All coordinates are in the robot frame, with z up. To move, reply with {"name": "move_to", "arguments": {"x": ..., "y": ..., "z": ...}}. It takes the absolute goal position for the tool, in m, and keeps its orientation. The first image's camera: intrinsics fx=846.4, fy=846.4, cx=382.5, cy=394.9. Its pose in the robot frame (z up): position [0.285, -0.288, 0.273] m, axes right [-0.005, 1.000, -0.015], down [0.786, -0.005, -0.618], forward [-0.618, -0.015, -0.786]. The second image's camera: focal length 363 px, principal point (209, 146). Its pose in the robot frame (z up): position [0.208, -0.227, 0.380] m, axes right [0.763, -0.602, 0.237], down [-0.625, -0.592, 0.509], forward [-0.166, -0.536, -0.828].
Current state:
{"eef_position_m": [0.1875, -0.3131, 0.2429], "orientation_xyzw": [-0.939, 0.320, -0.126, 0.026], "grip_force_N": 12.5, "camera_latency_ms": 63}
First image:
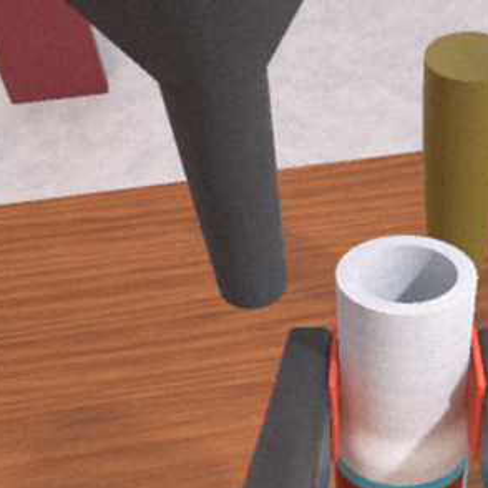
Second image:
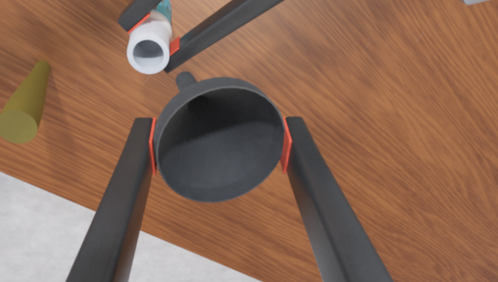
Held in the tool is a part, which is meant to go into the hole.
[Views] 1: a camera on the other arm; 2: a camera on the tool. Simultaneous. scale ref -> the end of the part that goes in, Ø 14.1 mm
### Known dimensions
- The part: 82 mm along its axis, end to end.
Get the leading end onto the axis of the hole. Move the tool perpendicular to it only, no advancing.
{"name": "move_to", "arguments": {"x": 0.1814, "y": -0.2881, "z": 0.2413}}
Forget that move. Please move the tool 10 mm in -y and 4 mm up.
{"name": "move_to", "arguments": {"x": 0.1875, "y": -0.3231, "z": 0.2469}}
